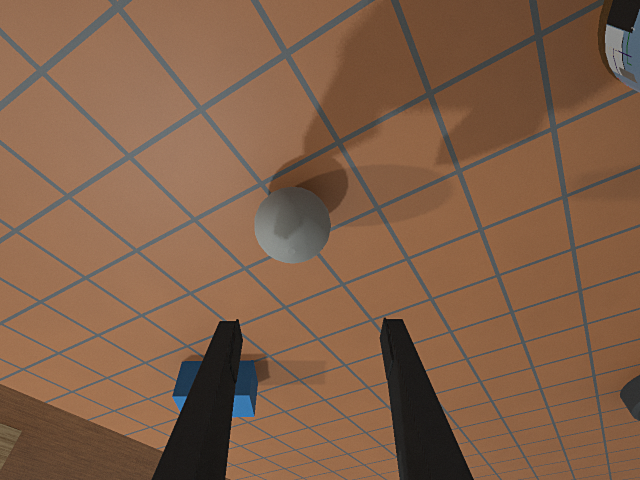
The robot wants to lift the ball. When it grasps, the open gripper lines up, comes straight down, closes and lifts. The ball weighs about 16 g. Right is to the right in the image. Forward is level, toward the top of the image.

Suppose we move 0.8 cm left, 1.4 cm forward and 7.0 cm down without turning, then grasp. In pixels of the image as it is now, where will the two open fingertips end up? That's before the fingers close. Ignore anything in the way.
[240, 195] and [347, 195]

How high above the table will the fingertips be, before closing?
0.5 cm

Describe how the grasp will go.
It's held firmly, and lifts cleanly.
